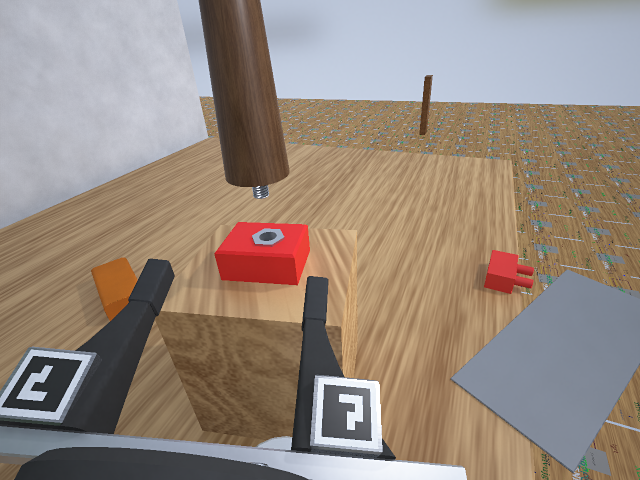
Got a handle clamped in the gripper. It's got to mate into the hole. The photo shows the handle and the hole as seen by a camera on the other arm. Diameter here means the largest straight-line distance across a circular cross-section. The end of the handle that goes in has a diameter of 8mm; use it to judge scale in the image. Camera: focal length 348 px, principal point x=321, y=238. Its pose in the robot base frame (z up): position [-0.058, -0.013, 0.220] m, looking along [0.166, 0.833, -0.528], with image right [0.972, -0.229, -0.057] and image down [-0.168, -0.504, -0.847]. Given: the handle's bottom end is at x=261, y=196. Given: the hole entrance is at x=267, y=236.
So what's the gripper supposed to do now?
It's lined up and straight, so slide it straight in.
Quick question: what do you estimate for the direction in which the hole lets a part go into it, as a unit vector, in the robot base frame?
[0.00, 0.00, -1.00]
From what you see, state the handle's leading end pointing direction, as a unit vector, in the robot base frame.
[0.00, 0.00, -1.00]
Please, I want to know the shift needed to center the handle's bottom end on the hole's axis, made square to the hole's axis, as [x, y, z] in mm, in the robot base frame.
[0.0, 0.0, 0.0]
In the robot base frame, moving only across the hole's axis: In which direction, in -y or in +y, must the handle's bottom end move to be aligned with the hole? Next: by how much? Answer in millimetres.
0.0 mm
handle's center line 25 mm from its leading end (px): x=253, y=145
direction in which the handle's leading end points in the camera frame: [0.06, 0.85, 0.53]
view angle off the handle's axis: 66°
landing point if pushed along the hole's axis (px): x=267, y=236
